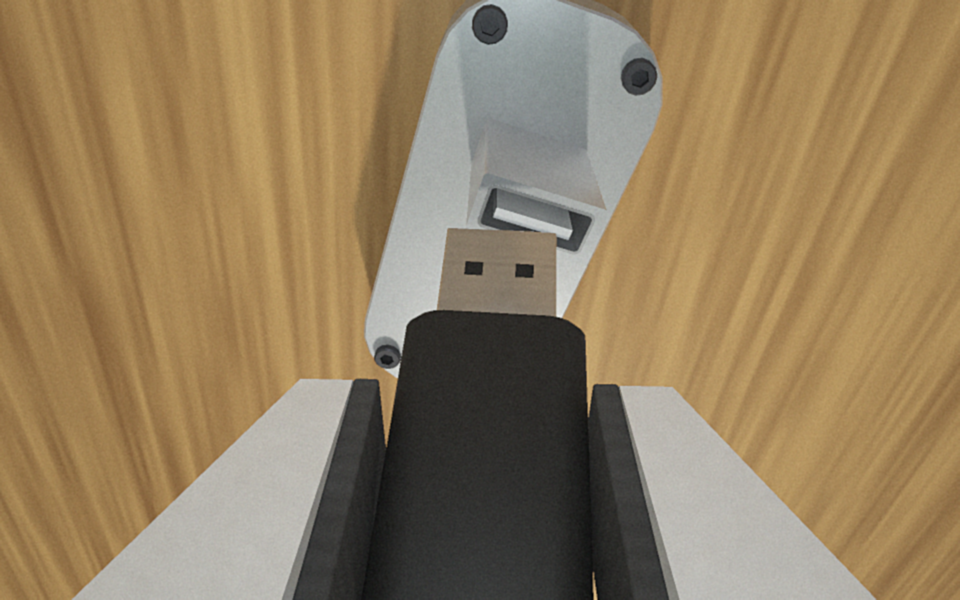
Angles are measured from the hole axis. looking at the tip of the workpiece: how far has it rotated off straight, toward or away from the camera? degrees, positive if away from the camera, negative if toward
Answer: -20°
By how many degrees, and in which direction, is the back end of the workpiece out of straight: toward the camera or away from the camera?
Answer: 20°, away from the camera
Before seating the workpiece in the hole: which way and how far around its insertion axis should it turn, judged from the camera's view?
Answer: clockwise 17°
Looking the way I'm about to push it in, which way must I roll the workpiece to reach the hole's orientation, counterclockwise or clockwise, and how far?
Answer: Clockwise, 17°.
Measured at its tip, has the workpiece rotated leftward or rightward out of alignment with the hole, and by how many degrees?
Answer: Rightward, 5°
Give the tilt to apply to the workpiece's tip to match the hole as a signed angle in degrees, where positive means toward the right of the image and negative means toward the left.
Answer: -5°
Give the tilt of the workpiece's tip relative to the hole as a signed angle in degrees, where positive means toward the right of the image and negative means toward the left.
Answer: +5°
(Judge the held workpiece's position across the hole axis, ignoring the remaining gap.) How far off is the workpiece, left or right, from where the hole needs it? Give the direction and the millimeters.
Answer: 4.1 mm left
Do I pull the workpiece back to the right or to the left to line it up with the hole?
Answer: right
